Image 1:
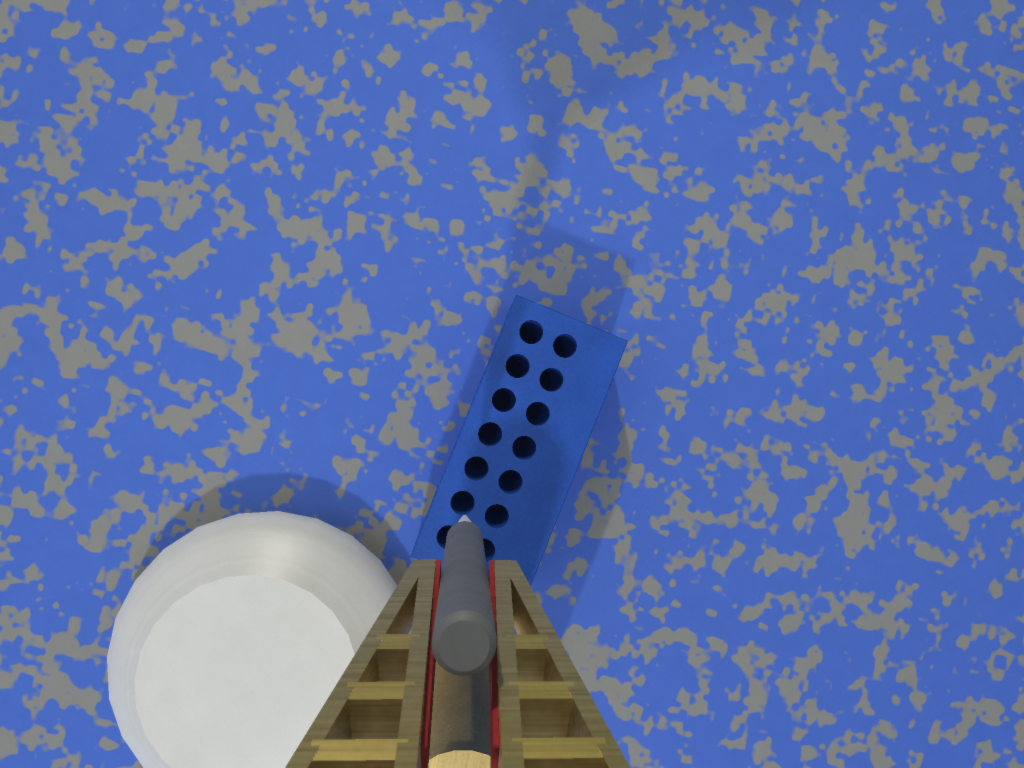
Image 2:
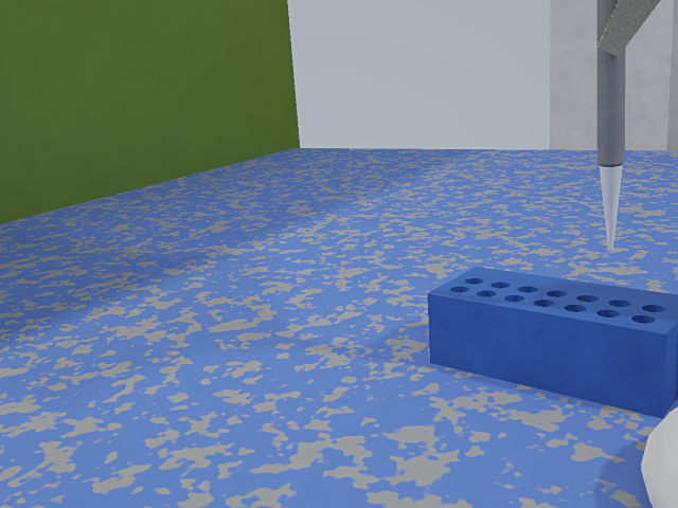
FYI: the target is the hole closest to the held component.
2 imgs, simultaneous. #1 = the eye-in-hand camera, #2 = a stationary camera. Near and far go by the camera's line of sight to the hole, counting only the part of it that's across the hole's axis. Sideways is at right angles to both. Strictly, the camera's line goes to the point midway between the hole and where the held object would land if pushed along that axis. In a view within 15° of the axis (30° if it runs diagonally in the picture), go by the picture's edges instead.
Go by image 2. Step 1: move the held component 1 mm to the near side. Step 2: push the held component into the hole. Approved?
Yes. It's already straight, so go ahead.
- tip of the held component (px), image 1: x=464, y=517
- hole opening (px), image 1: x=462, y=502
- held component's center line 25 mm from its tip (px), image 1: x=464, y=534
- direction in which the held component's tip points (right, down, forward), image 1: [-0.07, 0.03, 1.00]
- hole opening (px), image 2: x=608, y=313
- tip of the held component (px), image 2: x=610, y=250
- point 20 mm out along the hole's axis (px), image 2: x=609, y=260
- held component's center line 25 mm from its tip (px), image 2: x=610, y=180
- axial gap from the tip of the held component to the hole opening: 23 mm
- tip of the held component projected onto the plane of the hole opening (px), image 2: x=608, y=312
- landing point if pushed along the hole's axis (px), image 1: x=465, y=503
